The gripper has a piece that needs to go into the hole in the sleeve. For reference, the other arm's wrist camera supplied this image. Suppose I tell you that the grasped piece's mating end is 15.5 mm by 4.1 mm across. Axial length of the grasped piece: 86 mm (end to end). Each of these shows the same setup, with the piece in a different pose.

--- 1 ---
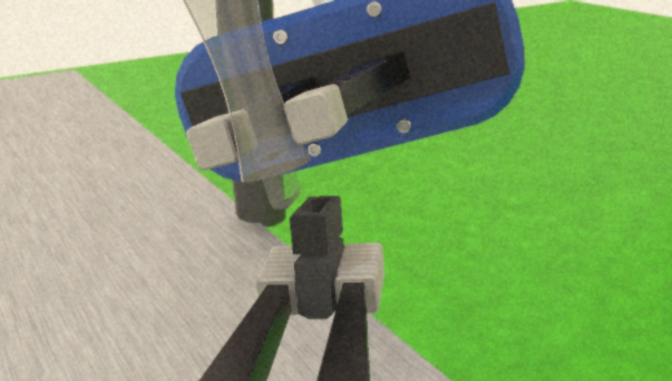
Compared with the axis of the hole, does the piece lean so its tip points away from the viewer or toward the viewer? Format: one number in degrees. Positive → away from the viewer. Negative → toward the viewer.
-2
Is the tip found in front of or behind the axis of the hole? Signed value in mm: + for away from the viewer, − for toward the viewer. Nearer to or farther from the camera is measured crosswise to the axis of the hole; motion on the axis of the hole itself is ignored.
1.6
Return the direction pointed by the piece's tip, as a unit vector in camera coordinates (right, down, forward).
[0.26, 0.91, 0.33]

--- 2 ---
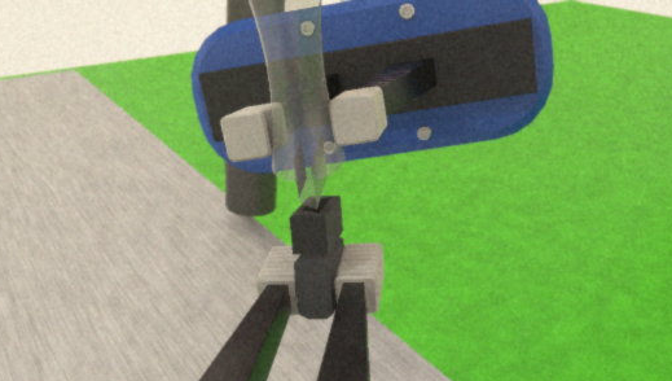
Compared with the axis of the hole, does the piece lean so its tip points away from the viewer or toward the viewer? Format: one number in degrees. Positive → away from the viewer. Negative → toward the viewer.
14
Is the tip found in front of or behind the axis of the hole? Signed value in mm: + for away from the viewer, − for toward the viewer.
-1.7
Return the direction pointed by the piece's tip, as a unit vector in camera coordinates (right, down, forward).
[0.07, 0.82, 0.57]

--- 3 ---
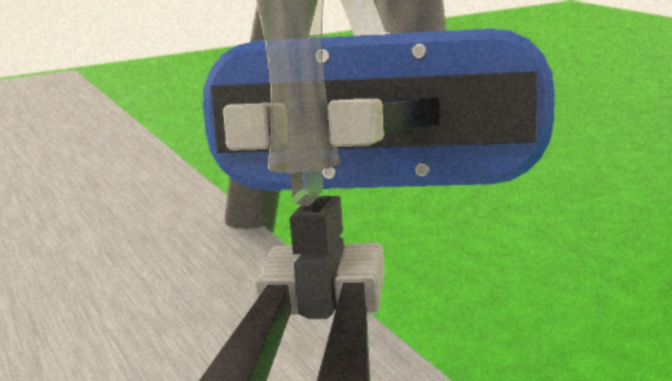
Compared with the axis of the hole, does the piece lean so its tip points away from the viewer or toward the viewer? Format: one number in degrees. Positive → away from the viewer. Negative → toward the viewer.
0
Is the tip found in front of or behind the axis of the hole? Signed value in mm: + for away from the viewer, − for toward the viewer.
-0.7
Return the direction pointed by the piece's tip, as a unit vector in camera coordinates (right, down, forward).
[0.05, 0.94, 0.35]

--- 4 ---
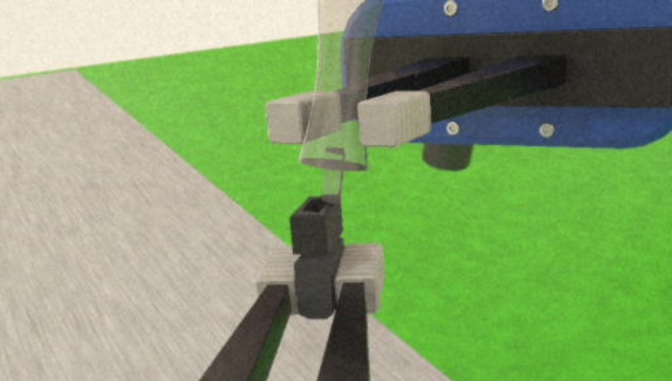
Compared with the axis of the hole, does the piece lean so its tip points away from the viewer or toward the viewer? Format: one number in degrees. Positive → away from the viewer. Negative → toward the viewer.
-2
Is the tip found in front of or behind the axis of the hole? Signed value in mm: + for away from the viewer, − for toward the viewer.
2.4
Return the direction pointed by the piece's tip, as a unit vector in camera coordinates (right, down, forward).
[-0.12, 0.95, 0.30]

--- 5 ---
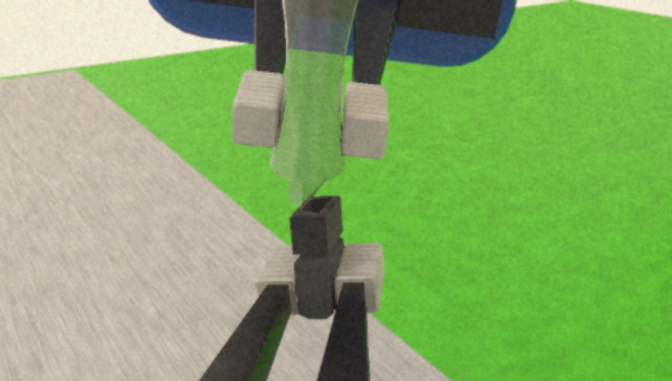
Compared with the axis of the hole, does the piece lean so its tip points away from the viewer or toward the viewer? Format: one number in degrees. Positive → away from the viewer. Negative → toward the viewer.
18
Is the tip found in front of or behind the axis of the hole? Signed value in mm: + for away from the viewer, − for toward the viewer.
2.1
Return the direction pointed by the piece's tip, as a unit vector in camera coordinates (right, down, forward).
[-0.13, 0.78, 0.61]

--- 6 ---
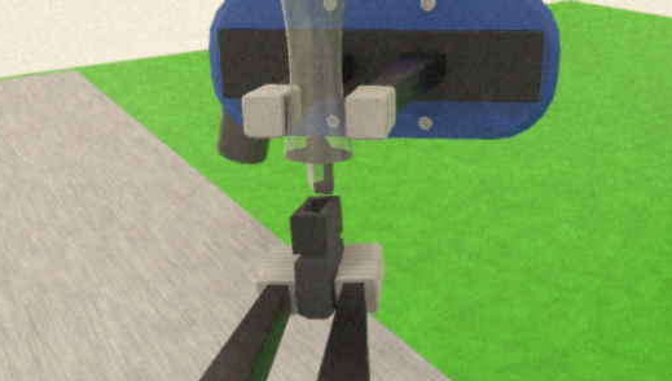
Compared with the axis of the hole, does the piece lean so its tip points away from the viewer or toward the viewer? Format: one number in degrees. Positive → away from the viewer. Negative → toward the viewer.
3
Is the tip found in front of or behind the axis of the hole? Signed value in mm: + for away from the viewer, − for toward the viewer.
7.0
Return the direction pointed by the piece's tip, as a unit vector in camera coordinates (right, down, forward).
[0.00, 0.92, 0.40]

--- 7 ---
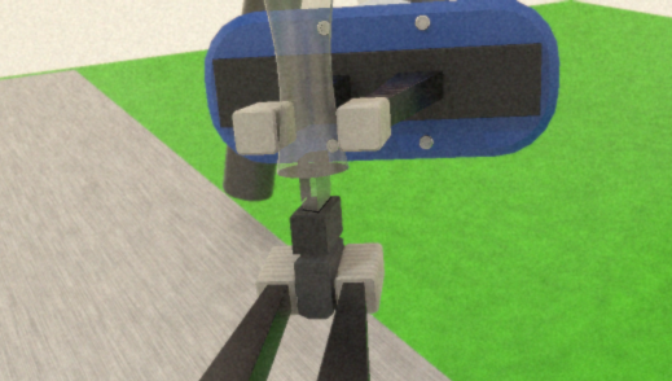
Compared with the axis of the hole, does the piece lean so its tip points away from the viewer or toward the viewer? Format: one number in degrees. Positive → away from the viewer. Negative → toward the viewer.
0
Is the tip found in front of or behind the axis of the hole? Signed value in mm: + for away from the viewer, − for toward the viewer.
0.0
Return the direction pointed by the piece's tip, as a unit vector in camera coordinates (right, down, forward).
[0.05, 0.94, 0.35]

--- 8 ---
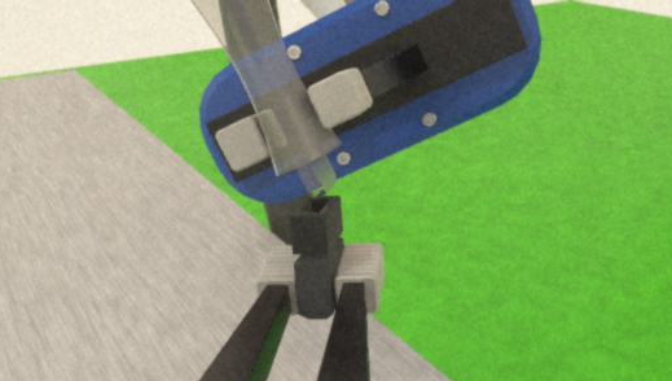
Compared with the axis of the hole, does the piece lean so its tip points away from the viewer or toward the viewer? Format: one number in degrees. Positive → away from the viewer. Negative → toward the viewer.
-5
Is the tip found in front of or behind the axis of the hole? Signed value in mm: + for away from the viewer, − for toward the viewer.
-0.8
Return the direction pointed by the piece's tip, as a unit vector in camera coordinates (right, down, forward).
[0.42, 0.87, 0.27]
